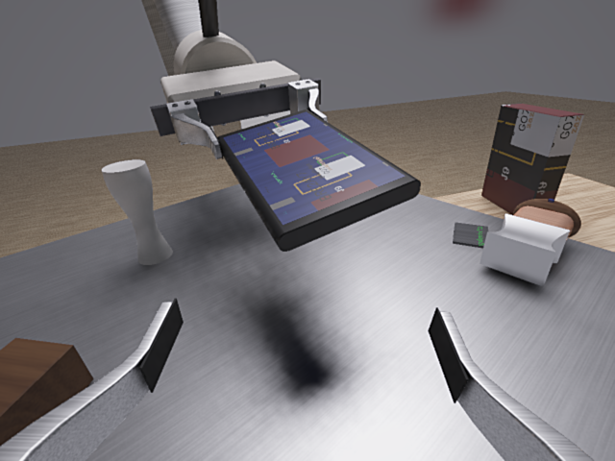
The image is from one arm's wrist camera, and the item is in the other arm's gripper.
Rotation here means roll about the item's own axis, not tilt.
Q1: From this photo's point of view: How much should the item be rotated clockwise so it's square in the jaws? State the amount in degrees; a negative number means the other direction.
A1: 5

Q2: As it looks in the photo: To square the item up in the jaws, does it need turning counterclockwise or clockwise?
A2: Clockwise

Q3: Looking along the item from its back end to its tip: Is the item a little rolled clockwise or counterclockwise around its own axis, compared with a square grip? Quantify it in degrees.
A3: Clockwise, 5°

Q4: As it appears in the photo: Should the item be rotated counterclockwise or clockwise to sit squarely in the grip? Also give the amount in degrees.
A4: Clockwise, 5°

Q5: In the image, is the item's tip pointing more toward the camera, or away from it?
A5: Toward
